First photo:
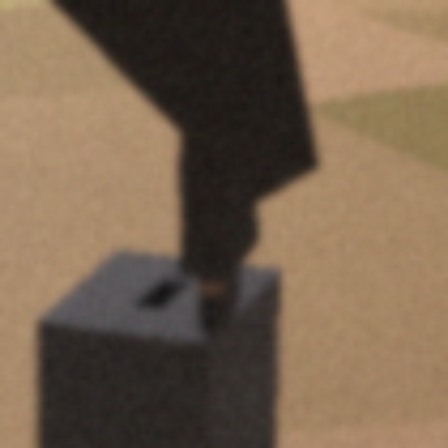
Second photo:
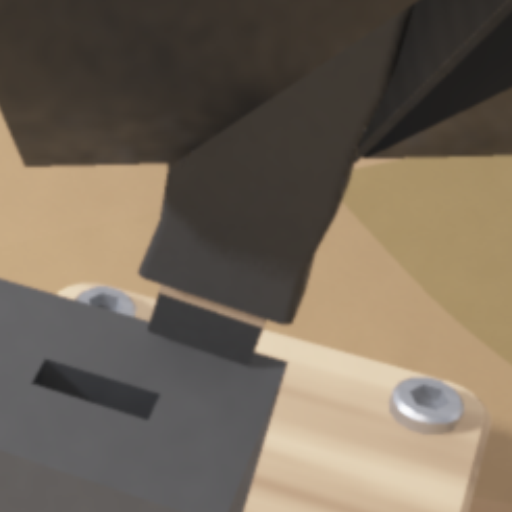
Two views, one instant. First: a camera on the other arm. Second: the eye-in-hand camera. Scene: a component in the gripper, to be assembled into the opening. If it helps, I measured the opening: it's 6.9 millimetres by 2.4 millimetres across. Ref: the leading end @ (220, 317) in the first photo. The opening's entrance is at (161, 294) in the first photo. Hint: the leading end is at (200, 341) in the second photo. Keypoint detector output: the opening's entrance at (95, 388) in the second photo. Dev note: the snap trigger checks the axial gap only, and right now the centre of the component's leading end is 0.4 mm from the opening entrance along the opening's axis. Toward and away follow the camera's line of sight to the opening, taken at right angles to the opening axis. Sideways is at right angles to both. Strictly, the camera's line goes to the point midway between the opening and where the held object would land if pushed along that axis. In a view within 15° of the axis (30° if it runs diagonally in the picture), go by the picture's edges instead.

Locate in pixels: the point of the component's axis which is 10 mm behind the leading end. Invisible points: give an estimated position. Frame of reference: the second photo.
(245, 210)

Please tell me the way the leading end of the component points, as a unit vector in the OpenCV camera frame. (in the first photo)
[0.04, 0.93, 0.36]

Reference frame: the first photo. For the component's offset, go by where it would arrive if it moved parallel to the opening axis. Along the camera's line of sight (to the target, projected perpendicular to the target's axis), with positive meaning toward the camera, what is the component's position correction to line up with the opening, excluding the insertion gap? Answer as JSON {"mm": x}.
{"mm": -6.0}

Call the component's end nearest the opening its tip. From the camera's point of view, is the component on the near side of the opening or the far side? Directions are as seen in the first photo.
The near side.

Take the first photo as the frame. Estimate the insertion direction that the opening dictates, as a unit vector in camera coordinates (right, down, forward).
[0.01, 0.95, 0.30]

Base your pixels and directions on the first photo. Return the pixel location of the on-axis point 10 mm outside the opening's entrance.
(163, 171)

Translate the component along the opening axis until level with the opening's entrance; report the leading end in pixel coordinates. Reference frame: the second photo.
(199, 345)

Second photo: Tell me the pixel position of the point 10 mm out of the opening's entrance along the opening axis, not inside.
(118, 256)

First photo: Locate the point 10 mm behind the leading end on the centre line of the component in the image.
(219, 194)

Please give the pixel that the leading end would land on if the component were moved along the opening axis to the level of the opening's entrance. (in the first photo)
(219, 321)

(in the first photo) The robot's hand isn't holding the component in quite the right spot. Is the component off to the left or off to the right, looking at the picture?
It's off to the right.

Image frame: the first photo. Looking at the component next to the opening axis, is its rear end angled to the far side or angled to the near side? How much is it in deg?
4° to the near side

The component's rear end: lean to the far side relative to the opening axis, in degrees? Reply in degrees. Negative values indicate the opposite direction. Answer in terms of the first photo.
-4

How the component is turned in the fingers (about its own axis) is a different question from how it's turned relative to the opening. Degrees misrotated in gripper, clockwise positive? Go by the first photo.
+31°

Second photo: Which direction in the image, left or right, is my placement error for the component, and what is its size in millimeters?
Right, 5.3 mm
